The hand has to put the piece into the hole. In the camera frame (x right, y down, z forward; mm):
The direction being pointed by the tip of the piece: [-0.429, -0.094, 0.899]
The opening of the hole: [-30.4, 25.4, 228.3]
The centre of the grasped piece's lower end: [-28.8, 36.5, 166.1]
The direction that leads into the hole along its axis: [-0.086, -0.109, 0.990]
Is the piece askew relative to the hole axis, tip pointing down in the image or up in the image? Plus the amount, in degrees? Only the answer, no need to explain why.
0°
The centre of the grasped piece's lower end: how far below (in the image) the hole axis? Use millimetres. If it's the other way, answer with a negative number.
4.2
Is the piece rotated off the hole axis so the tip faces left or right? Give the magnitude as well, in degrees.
20° left
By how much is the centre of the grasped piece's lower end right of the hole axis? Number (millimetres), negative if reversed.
-3.8
